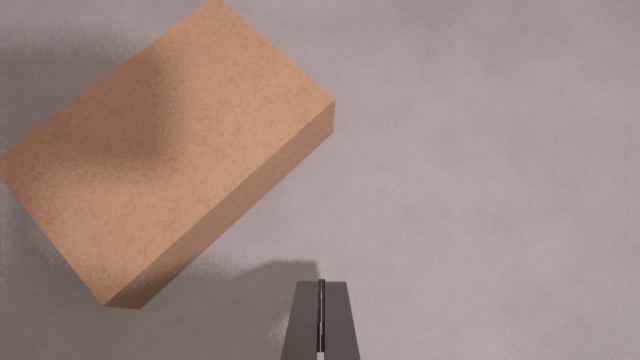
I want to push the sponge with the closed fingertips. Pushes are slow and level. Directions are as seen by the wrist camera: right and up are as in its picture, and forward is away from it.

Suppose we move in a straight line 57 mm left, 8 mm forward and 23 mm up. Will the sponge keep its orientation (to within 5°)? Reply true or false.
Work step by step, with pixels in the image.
The push goes from (321, 292) to (152, 218).
In the image, it goes mostly left.
The center of mass is at (179, 146). Projected to the push's height, it's at (176, 142).
The push's line passes below the center of mass.
Pushing left, below the center of mass, turns it clockwise.
Answer: false
